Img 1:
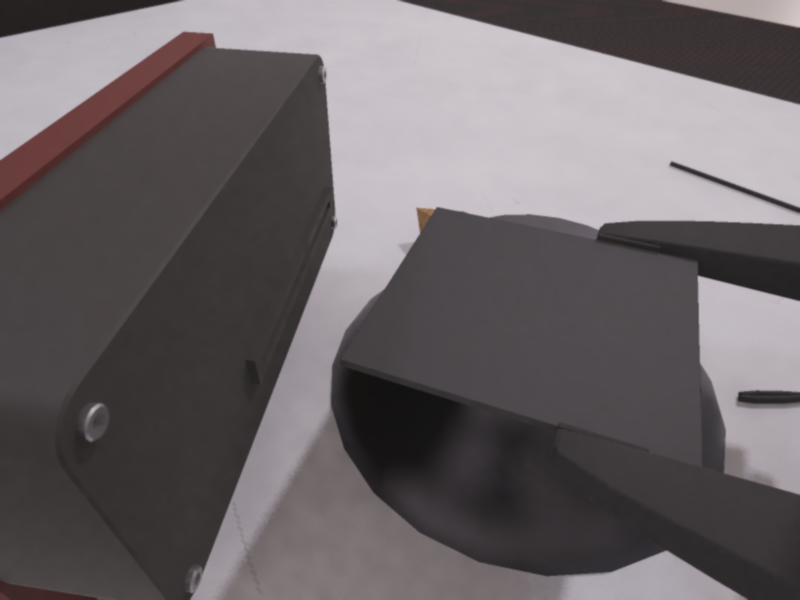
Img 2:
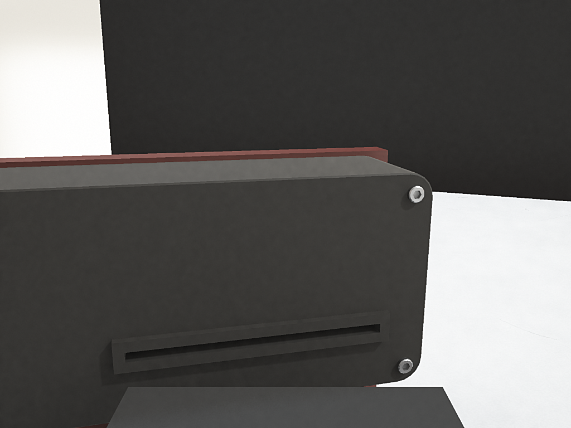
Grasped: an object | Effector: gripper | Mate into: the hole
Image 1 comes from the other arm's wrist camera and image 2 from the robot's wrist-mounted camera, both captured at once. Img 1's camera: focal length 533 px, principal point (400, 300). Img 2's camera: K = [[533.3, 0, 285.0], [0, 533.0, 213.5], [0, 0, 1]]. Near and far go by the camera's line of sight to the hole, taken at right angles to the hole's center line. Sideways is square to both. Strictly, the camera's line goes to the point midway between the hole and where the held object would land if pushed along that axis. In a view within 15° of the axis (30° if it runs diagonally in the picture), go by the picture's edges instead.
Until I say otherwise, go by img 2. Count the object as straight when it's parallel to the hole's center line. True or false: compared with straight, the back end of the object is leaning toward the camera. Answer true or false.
true

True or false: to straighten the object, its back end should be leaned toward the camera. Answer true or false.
false

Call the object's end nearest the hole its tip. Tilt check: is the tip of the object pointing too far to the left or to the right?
right

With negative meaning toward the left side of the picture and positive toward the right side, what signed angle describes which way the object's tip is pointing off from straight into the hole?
+13°

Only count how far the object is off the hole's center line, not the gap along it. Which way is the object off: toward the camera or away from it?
Toward the camera, 1 mm.

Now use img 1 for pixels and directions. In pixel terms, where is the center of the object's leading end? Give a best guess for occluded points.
(395, 273)

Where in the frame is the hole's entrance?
(301, 270)

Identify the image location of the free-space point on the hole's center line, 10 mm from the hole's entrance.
(338, 273)

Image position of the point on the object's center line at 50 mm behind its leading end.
(594, 323)

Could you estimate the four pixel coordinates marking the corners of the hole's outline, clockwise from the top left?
(329, 200), (330, 207), (263, 366), (261, 358)

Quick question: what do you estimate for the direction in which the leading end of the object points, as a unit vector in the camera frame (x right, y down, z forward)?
[-0.93, -0.25, 0.28]

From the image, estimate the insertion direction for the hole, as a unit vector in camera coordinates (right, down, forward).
[-0.99, -0.10, 0.09]

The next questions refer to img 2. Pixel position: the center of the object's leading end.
(285, 390)

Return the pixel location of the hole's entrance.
(259, 342)

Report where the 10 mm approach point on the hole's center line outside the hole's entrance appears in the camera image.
(268, 361)

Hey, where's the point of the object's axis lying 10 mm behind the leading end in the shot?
(285, 419)

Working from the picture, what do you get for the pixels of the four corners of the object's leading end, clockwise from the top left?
(131, 386), (439, 386), (438, 395), (132, 395)

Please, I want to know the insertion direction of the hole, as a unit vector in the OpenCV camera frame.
[-0.24, -0.24, 0.94]

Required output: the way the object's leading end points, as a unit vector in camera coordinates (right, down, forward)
[0.00, -0.22, 0.97]

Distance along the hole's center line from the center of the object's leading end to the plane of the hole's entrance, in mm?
25 mm

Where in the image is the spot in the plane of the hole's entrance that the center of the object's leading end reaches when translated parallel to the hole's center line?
(261, 335)

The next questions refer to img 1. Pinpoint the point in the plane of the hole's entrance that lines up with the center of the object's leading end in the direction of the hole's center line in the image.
(301, 264)

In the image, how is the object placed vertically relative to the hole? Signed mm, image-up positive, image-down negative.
+2 mm
